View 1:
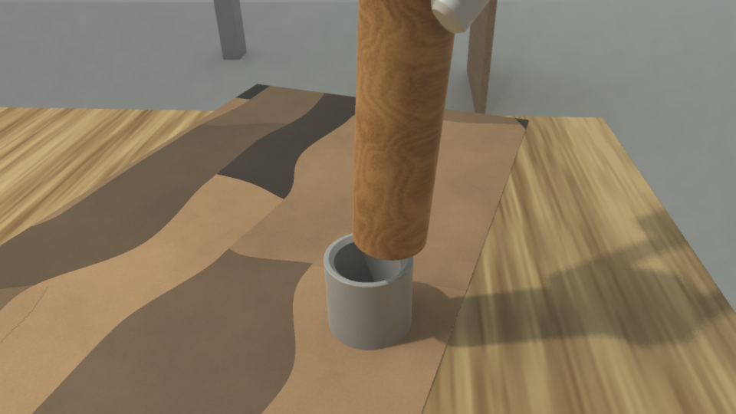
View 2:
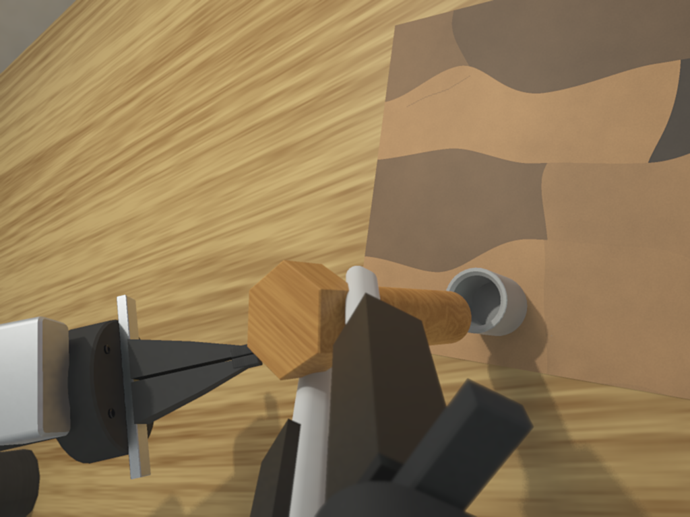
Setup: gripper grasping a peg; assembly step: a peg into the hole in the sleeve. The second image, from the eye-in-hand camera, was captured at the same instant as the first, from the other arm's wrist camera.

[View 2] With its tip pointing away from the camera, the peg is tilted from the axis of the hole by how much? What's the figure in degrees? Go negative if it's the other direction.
-2.6

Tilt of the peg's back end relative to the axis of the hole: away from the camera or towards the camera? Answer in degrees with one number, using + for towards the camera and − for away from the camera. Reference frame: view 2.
-2.6

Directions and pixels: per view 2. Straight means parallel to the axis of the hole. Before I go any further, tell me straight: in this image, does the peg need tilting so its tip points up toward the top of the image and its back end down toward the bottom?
No

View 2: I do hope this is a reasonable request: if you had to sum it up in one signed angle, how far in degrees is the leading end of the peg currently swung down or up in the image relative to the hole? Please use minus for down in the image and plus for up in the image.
+4.9°

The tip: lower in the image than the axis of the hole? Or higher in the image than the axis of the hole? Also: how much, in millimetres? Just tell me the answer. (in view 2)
lower, 11 mm

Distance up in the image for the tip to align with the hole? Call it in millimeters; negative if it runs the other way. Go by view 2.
+11

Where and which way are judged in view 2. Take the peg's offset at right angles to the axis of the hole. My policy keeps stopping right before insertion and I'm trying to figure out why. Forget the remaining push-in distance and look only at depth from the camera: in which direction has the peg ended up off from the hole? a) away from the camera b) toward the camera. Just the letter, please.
a

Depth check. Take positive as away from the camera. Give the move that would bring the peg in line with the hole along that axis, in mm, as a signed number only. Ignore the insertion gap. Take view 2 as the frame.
-5
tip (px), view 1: (389, 234)
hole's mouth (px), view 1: (368, 256)
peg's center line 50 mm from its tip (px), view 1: (400, 105)
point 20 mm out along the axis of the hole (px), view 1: (367, 212)
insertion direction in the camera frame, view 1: [0.02, 0.84, 0.54]
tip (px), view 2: (447, 317)
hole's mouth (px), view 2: (474, 300)
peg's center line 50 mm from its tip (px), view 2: (390, 318)
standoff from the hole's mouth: 17 mm
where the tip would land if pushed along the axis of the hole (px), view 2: (461, 319)
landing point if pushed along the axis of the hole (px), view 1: (389, 272)
